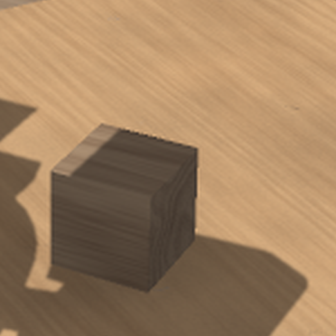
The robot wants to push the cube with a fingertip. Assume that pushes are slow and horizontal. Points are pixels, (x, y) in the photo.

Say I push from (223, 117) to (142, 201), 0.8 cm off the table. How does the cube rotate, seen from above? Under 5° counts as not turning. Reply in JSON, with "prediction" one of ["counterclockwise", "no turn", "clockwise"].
{"prediction": "no turn"}
